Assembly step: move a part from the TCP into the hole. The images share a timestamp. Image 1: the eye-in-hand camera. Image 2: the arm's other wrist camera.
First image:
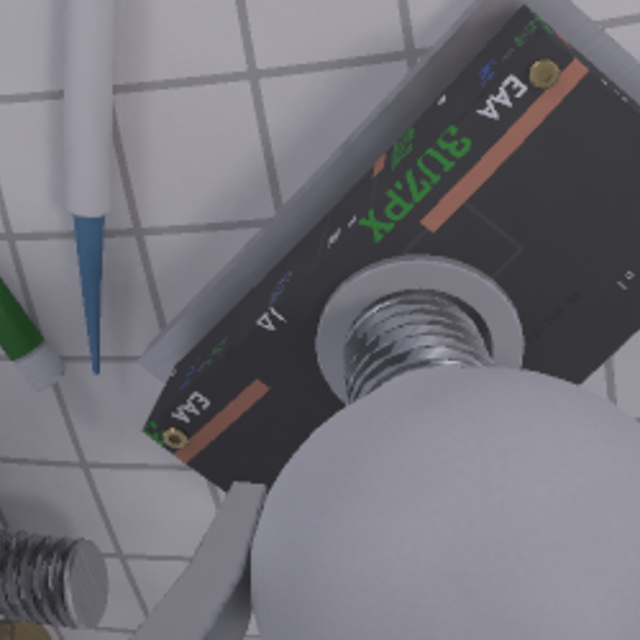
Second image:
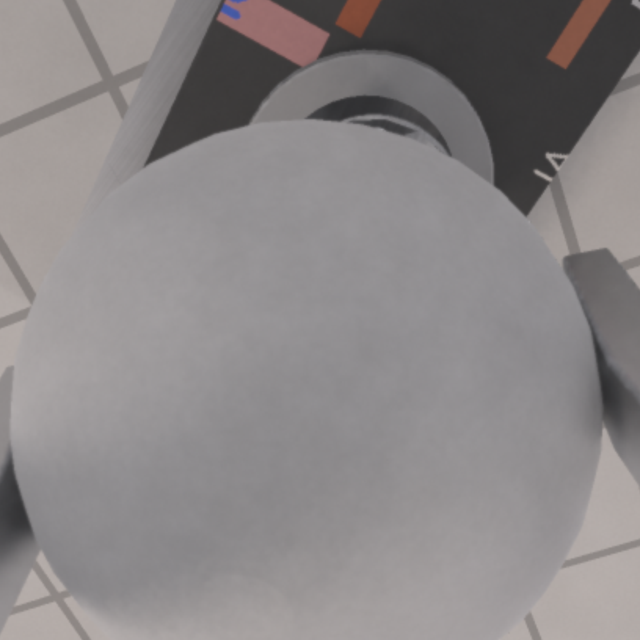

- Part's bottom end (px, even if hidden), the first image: [411, 351]
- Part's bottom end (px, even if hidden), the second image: [376, 196]
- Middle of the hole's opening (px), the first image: [419, 351]
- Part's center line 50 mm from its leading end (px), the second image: [321, 368]

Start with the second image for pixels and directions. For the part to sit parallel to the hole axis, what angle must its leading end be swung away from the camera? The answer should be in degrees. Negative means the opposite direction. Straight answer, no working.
1

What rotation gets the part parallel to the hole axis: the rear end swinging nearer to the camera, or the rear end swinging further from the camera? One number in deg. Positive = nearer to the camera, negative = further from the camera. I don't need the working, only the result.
1
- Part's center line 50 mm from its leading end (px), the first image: [465, 530]

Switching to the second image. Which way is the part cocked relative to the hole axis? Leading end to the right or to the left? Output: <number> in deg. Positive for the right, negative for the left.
9

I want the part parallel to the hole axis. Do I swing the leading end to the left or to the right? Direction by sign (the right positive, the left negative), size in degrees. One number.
-9

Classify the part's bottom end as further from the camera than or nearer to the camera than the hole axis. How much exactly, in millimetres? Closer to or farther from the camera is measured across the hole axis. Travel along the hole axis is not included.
Further, 0.9 mm

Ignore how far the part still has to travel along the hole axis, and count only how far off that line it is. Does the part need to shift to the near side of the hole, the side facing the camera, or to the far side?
near
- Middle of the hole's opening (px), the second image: [364, 186]
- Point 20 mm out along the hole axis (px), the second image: [369, 237]
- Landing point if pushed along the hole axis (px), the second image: [375, 191]
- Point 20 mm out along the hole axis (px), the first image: [418, 410]
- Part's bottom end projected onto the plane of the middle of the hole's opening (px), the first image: [411, 346]

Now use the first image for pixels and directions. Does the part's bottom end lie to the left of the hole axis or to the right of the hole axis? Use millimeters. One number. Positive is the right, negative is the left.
-1.4
